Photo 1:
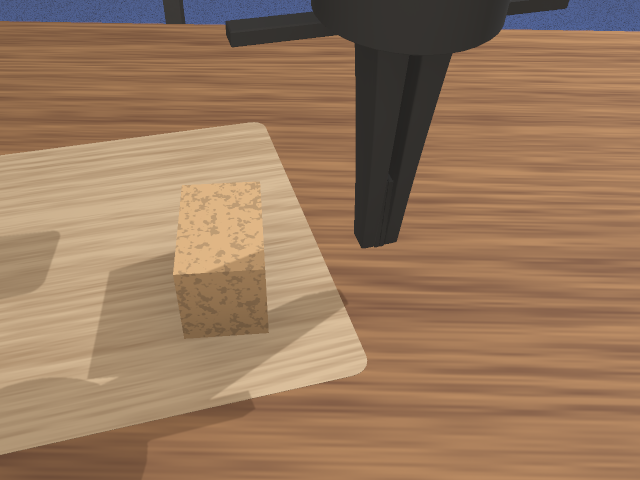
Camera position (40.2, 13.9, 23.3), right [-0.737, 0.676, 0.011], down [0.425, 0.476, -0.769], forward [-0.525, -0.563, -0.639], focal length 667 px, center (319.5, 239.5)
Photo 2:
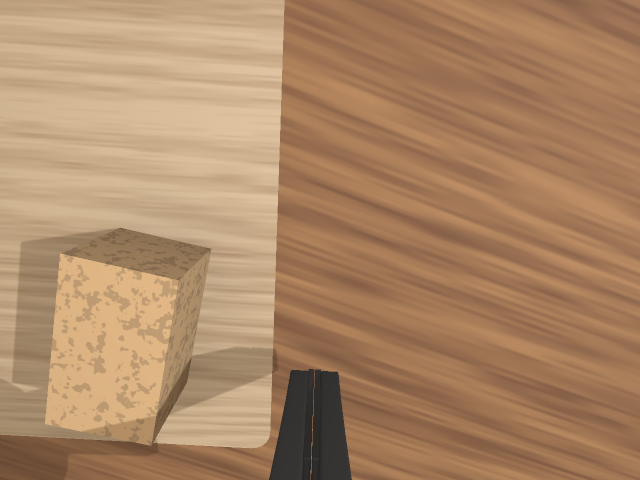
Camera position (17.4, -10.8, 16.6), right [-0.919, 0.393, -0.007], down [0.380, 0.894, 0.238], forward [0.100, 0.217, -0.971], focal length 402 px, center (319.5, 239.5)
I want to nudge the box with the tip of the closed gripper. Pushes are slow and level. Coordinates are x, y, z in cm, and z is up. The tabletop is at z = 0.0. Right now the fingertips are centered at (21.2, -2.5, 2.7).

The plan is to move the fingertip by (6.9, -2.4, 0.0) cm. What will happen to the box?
It slides, and turns clockwise by about 35° (seen from above).

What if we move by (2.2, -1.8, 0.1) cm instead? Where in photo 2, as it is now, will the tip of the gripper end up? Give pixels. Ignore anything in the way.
(243, 364)

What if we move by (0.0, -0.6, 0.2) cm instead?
(308, 371)

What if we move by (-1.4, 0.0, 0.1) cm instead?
(347, 369)
